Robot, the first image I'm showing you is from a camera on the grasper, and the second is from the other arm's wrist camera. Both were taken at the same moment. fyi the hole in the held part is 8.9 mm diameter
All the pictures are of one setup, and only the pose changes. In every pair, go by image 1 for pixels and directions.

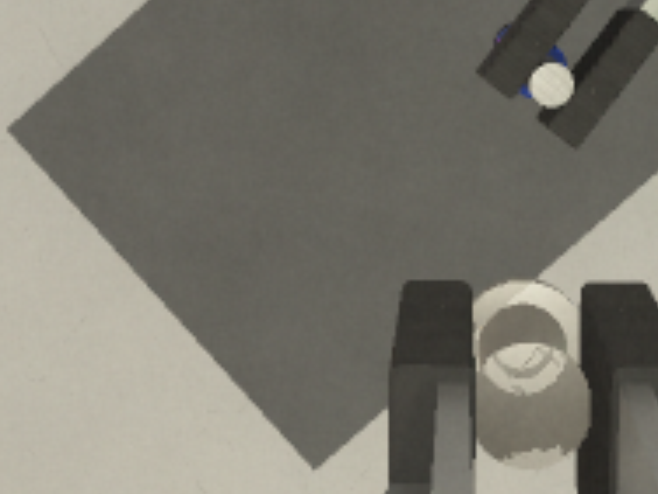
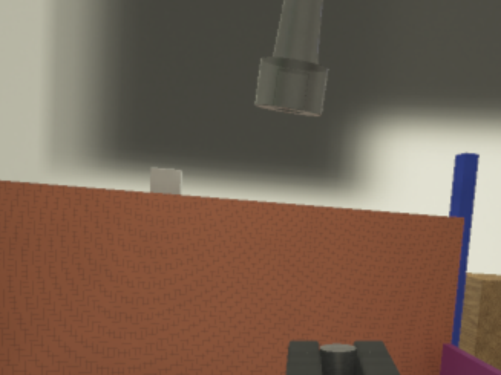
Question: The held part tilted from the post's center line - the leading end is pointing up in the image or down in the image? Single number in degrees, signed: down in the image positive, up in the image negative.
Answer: 11
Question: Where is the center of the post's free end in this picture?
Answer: [551, 85]
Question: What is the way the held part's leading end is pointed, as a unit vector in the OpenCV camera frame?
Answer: [0.02, 0.06, 1.00]

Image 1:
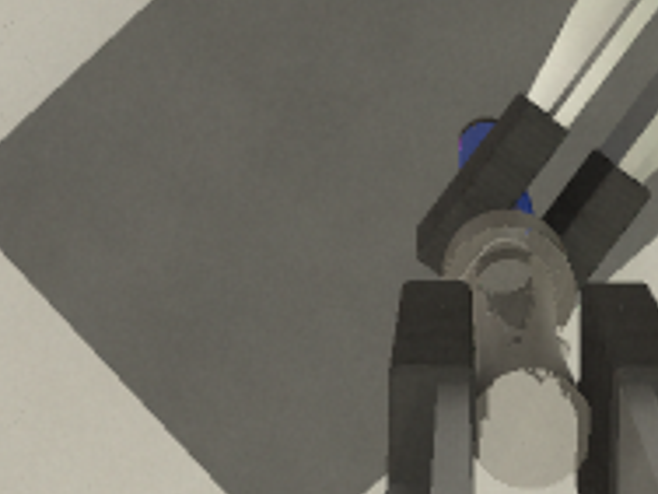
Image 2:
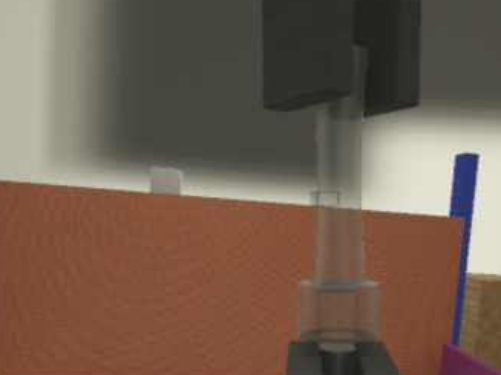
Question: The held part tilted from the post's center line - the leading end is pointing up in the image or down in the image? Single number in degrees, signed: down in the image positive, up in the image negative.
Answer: 0
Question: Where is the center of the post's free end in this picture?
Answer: [504, 265]
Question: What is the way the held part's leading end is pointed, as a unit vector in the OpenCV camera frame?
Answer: [-0.02, -0.13, 0.99]

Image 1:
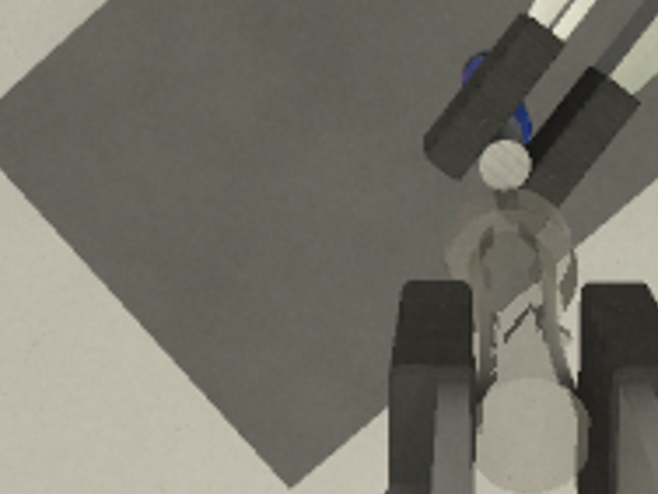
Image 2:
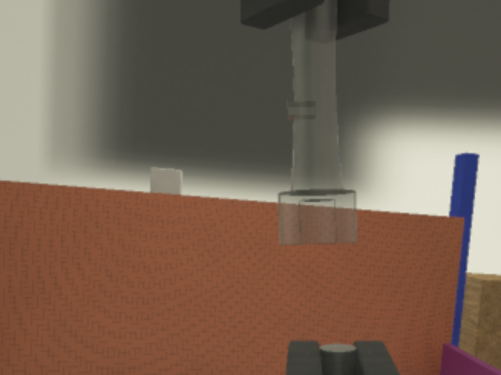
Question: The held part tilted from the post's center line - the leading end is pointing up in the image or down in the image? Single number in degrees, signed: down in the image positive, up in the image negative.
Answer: -3
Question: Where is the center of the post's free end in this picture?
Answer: [504, 165]
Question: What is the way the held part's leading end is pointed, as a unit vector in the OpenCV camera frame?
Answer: [-0.01, -0.20, 0.98]

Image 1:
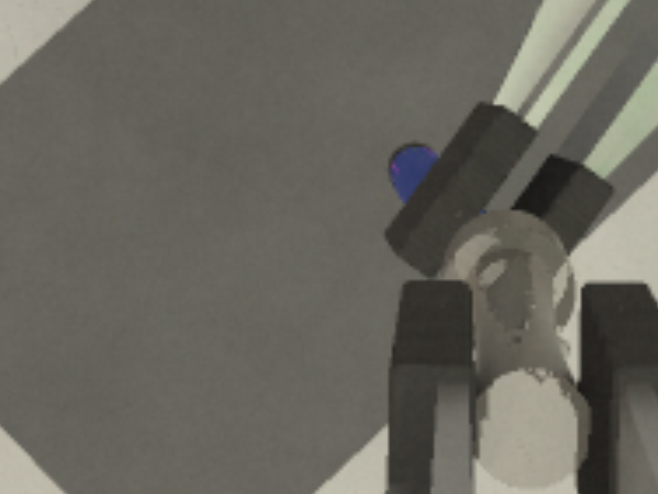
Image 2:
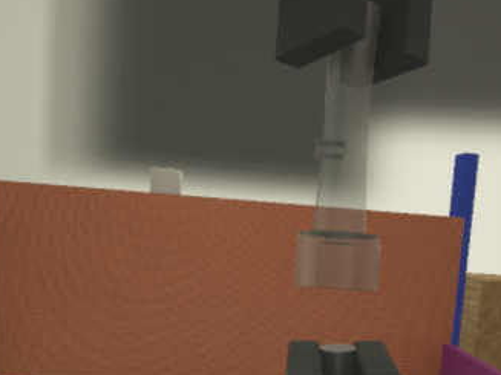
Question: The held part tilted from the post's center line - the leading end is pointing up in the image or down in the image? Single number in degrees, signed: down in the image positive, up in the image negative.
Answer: -3
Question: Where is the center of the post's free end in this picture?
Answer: [480, 260]
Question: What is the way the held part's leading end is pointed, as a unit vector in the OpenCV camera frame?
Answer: [-0.02, -0.13, 0.99]

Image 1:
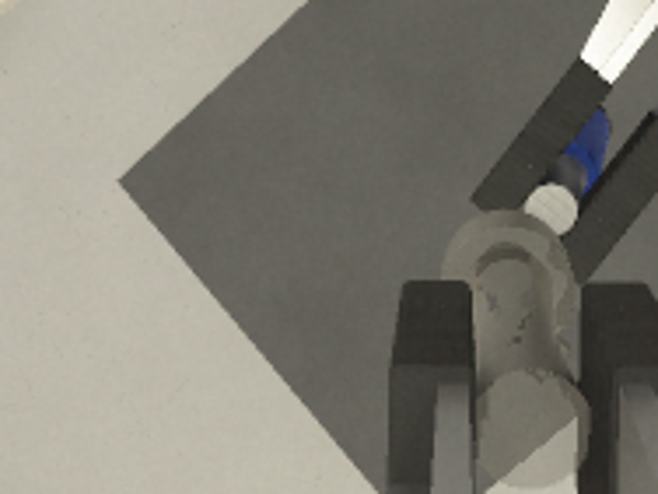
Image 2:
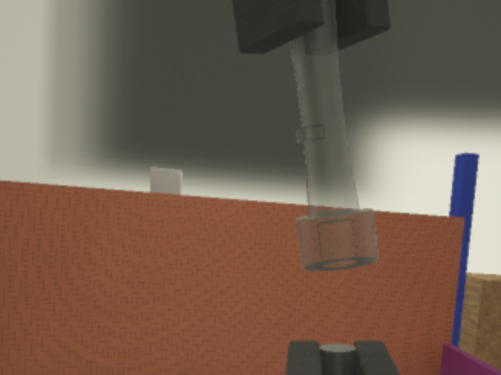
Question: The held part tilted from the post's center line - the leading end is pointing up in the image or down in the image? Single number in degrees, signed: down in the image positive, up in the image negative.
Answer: -1
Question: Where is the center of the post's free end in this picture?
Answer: [551, 210]
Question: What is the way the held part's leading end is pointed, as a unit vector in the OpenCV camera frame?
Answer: [-0.02, -0.13, 0.99]
